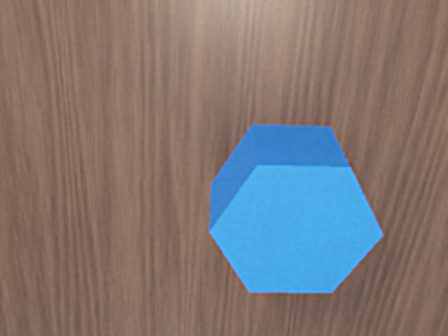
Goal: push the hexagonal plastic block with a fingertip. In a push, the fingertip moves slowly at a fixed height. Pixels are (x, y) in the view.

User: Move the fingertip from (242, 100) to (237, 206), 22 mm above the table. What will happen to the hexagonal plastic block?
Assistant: It slides, and turns counterclockwise by about 30° (seen from above).
